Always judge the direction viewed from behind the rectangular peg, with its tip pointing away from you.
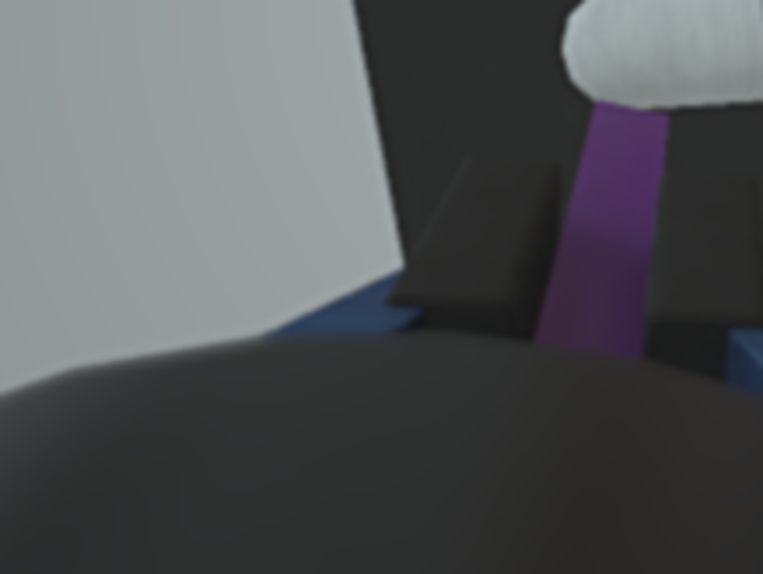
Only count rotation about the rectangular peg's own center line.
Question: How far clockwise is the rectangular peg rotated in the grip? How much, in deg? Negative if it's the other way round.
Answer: 10

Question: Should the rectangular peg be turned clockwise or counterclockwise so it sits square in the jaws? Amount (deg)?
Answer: 10° counterclockwise
